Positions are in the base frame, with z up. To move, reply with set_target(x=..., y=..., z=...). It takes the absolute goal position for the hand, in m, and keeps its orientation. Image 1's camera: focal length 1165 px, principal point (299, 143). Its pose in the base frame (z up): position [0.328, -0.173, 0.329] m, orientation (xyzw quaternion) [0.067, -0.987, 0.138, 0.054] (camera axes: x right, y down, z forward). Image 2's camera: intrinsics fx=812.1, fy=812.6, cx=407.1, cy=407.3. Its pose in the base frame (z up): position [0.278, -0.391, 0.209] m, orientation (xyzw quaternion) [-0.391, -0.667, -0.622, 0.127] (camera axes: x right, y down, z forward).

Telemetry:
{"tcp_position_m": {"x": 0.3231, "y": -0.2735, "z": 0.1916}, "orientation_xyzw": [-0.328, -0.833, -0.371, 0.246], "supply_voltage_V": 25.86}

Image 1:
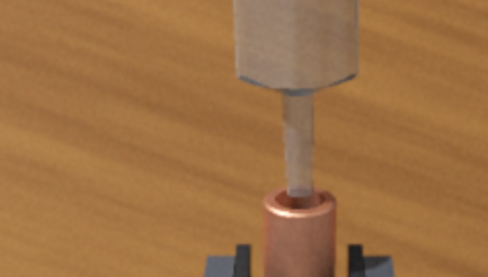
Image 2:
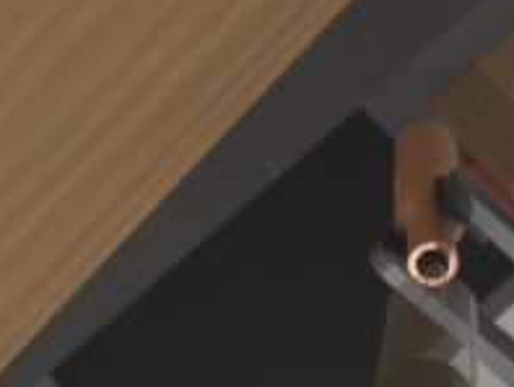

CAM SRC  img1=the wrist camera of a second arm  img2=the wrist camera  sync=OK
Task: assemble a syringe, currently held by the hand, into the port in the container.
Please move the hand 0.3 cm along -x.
set_target(x=0.3201, y=-0.2735, z=0.1916)
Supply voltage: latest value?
25.86 V
